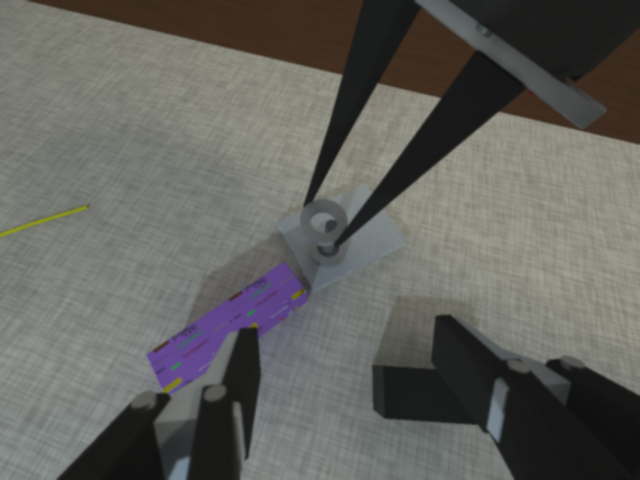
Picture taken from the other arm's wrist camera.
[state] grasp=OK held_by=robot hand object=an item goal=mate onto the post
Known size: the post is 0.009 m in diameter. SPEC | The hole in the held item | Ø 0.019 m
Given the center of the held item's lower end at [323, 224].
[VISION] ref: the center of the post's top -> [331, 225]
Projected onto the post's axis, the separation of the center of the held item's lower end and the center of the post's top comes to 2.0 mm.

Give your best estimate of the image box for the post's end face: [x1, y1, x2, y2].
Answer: [325, 219, 338, 231]

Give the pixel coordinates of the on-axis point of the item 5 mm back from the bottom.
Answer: [323, 221]

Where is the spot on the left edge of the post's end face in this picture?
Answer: [325, 224]

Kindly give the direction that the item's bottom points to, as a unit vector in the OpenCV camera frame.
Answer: [-0.06, 0.36, 0.93]

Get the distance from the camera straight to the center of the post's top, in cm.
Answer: 18.8 cm

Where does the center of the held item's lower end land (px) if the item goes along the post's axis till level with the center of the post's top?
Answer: [322, 226]

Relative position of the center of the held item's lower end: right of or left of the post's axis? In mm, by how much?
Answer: left, 6 mm

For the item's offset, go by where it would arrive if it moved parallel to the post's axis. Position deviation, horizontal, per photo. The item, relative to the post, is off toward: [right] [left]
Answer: Left

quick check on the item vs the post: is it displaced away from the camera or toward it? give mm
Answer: toward the camera, 2 mm

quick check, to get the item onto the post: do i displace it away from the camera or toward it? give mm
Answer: away from the camera, 2 mm

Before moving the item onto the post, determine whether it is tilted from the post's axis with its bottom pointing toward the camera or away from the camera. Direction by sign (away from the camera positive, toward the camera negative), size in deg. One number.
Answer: +3

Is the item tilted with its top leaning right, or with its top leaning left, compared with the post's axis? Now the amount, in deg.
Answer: right, 2°
